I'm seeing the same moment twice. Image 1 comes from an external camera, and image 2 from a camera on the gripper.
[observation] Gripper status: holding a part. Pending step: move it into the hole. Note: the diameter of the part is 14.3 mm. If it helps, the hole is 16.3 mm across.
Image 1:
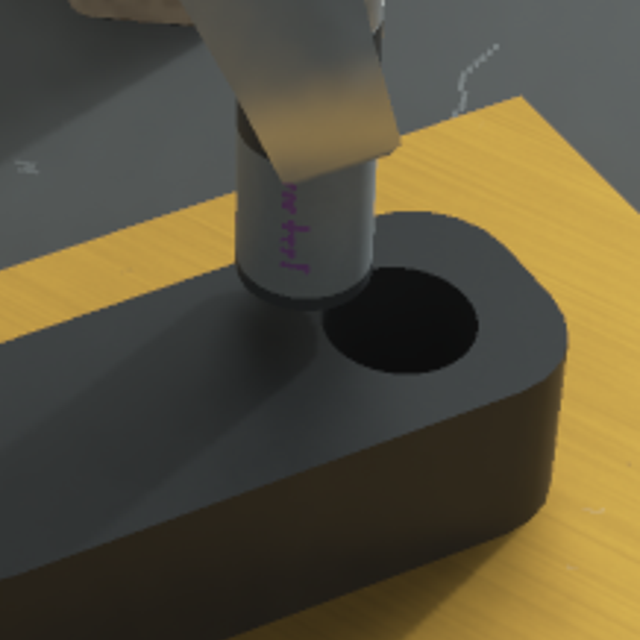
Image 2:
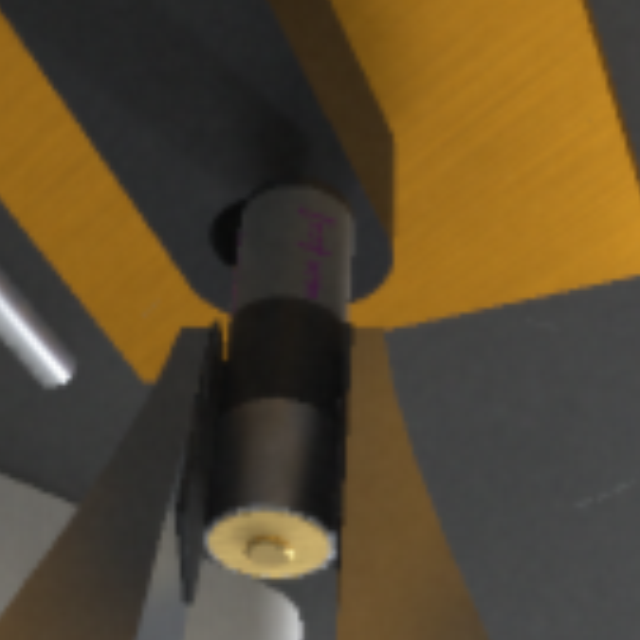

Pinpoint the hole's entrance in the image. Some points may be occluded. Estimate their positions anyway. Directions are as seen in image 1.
(399, 319)
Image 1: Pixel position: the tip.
(303, 266)
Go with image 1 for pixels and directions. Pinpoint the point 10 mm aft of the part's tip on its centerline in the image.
(305, 197)
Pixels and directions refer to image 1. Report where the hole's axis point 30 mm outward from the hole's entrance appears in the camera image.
(414, 103)
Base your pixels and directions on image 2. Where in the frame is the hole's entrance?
(269, 239)
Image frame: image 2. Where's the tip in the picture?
(298, 214)
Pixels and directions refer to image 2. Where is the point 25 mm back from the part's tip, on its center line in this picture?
(285, 364)
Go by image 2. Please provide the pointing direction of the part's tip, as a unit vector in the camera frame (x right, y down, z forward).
[0.03, -0.77, 0.64]
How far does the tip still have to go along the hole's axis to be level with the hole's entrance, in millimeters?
4.5 mm
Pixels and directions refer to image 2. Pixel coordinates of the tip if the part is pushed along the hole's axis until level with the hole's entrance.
(300, 189)
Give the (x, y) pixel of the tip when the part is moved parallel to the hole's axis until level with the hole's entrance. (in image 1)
(302, 296)
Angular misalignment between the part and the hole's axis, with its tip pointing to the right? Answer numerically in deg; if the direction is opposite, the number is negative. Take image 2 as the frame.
1
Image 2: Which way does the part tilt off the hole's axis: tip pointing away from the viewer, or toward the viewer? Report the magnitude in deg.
1° away
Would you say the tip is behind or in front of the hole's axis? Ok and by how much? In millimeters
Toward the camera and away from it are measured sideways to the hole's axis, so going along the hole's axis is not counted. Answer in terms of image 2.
9.9 mm in front
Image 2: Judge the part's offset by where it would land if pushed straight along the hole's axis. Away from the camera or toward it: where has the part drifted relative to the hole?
Toward it
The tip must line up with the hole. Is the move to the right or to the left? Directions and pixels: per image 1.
Right
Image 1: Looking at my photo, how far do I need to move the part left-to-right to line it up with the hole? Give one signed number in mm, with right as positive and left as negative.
+10.2 mm
